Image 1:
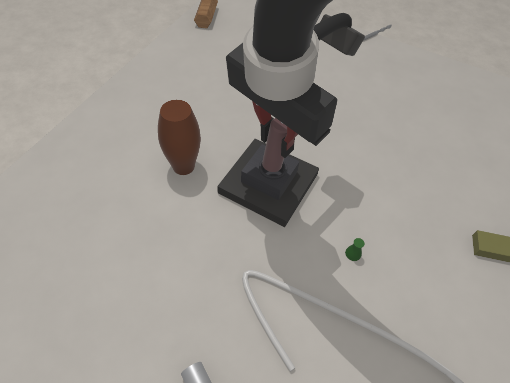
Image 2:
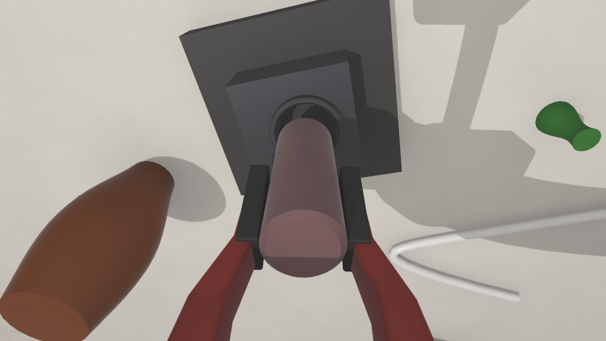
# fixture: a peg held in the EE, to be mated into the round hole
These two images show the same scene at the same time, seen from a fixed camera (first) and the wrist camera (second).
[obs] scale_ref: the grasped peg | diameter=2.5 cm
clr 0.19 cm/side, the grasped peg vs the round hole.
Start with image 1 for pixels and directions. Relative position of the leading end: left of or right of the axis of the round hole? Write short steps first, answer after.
Leading end at (271, 165), round hole at (273, 166)
Gap along the axis ≈ 4.0 mm
Pushed straight in, it lands at (271, 167)
Its miss has a component of 1.5 px left
Scale that way ≈ 0.79 px/mm
Offset = 1.5 / 0.79 = 1.9 mm
Answer: left
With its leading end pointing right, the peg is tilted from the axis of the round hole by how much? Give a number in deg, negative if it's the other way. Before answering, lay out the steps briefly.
Leading end at (271, 165)
50 mm back along its center line: (278, 137)
If it were straight, that would be at (275, 138)
The difference has a component of 2.9 px right
At about 0.87 px/mm, that's 2.9 / 0.87 = 3.3 mm
Its rear end leans asin(3.3 / 50) = 4° that way, so its leading end points left
Answer: -4
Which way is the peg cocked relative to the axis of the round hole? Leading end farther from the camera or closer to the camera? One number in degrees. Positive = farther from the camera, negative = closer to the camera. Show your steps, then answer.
If it were straight, the peg would be seen about 39° from end-on
It's seen about 41° from end-on
Its rear end leans 41 - 39 = 2° farther from the camera, so its leading end points closer to the camera
Answer: -2
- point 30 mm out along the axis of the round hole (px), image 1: (275, 151)
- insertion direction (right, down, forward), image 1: [-0.04, 0.57, 0.82]
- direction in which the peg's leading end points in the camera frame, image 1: [-0.11, 0.58, 0.81]
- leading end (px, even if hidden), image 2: (304, 141)
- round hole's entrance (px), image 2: (306, 133)
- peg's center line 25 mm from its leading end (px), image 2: (304, 167)
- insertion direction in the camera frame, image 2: [0.05, -0.54, 0.84]
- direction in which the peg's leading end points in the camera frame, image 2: [0.01, -0.49, 0.87]
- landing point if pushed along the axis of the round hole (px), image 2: (305, 137)
